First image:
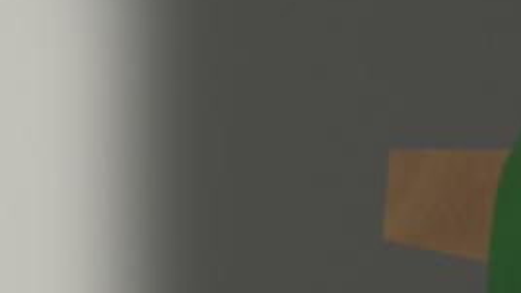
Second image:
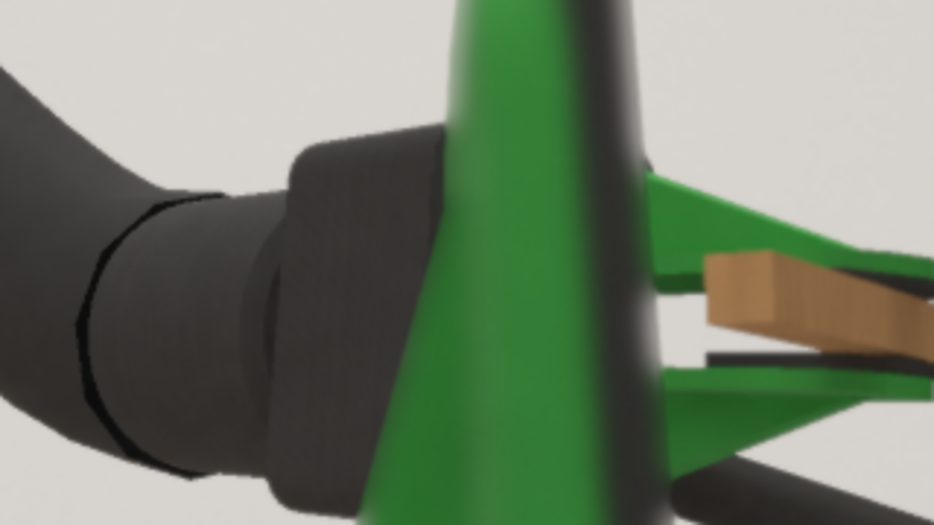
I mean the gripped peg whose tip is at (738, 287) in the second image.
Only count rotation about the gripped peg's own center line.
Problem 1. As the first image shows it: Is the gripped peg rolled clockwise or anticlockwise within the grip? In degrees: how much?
Clockwise, 5 deg
